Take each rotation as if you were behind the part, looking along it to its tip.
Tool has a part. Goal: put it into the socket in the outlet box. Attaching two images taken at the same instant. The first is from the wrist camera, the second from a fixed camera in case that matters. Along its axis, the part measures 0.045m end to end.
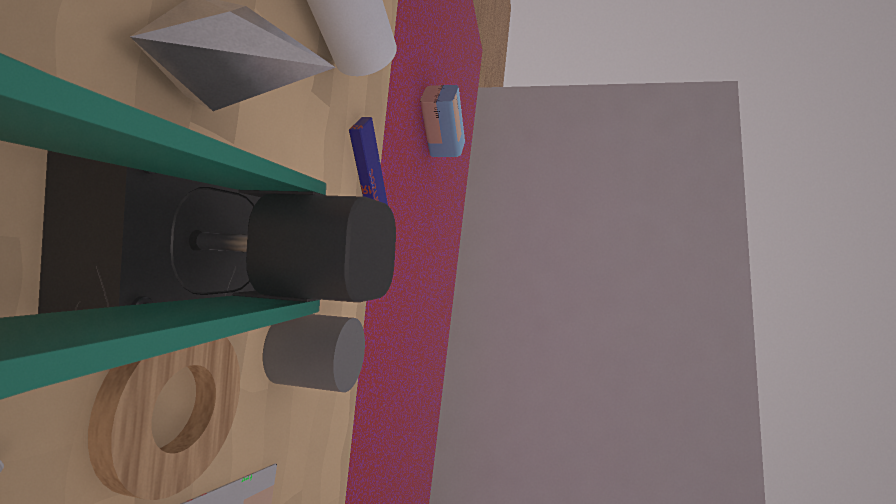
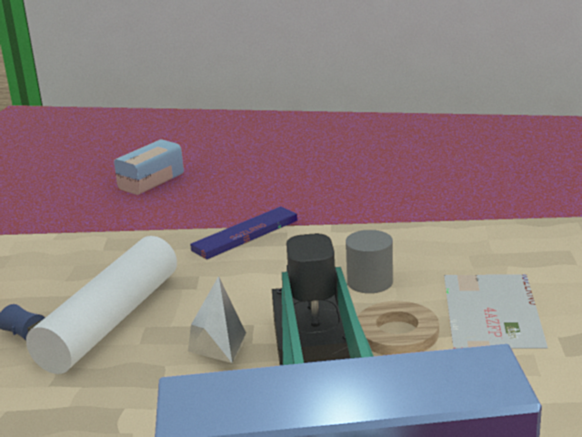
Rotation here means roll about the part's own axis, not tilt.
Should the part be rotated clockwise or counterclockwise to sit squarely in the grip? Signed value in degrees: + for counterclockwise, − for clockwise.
0
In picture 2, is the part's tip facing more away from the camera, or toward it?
away
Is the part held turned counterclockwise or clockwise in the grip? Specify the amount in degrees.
0°
